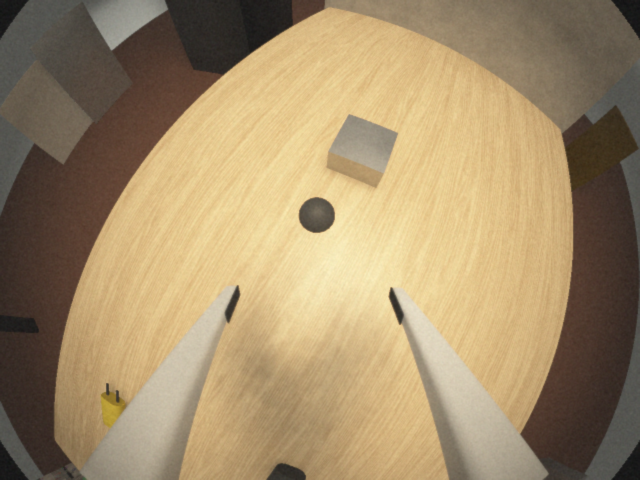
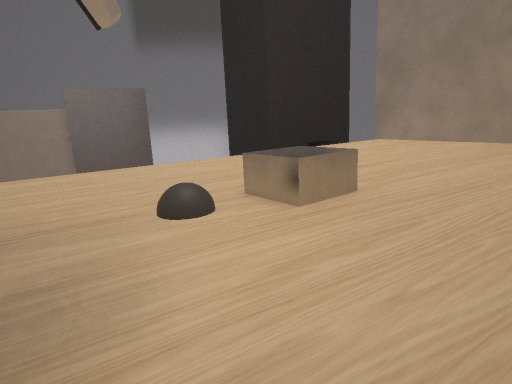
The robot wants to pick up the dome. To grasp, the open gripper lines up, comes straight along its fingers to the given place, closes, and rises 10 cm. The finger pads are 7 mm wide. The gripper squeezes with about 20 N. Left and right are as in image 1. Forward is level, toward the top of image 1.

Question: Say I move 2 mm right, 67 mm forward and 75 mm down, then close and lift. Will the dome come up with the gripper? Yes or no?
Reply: No

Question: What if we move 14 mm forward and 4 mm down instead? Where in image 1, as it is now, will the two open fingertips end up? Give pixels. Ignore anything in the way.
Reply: [243, 266] and [386, 268]

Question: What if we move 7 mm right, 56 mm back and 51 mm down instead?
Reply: [268, 364] and [377, 364]
